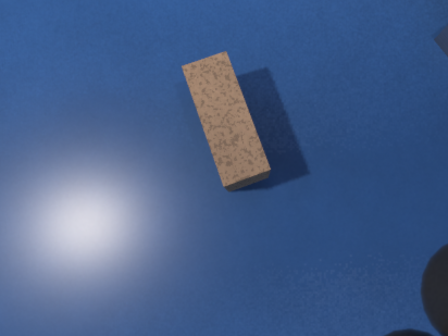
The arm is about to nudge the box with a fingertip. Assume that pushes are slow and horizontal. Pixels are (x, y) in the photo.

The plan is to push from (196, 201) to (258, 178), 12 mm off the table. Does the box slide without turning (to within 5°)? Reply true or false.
false
